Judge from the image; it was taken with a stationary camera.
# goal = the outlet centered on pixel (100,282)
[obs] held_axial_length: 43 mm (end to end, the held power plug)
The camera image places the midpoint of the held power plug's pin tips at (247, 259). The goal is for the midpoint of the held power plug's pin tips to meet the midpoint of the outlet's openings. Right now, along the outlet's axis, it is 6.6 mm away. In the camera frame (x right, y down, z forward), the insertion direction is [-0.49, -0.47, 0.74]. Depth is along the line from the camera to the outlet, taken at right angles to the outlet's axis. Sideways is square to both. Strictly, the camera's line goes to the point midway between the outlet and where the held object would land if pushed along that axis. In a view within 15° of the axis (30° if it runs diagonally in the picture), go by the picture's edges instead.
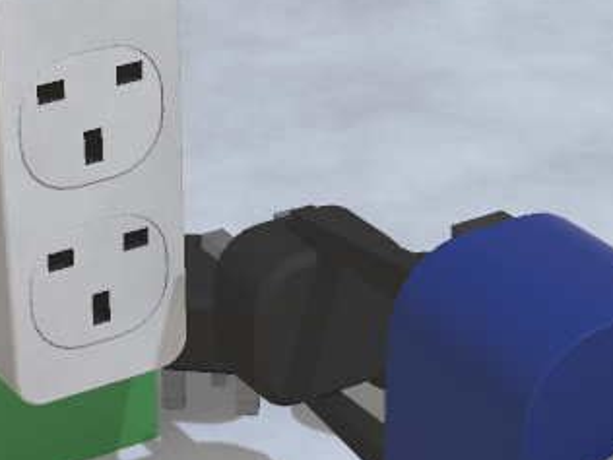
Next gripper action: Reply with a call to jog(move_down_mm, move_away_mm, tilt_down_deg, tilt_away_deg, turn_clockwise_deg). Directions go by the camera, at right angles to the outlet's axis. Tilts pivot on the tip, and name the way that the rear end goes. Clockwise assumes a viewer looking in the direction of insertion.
jog(28.6, -29.2, 0, 0, 0)
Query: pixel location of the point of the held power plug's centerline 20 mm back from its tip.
(287, 289)
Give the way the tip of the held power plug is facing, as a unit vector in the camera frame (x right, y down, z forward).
[-0.49, -0.47, 0.74]
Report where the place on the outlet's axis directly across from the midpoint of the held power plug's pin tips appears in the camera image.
(112, 292)
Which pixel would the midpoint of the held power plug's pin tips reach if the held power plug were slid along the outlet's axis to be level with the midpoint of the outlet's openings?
(234, 249)
